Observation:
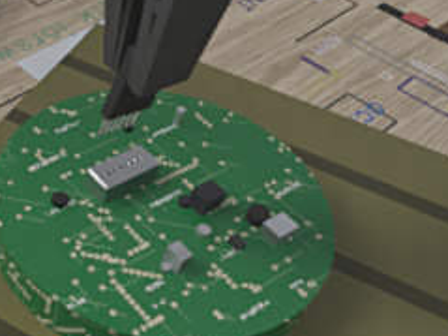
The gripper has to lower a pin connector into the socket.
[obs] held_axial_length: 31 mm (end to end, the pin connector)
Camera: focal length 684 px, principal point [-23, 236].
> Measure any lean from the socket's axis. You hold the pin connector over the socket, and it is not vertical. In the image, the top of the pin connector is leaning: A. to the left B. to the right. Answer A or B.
B

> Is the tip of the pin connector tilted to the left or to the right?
The tip is tilted to the left.

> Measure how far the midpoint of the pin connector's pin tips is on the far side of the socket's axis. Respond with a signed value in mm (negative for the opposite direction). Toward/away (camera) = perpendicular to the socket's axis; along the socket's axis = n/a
-17

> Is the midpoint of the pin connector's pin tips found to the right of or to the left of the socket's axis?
left

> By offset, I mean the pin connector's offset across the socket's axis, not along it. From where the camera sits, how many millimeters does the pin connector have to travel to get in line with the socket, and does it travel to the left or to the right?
5 mm, to the right
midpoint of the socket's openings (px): [124, 165]
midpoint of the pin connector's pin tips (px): [116, 129]
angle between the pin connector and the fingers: 10°
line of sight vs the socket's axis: 47°
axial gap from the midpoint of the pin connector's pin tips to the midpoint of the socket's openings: 30 mm
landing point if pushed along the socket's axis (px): [100, 198]
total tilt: 10°
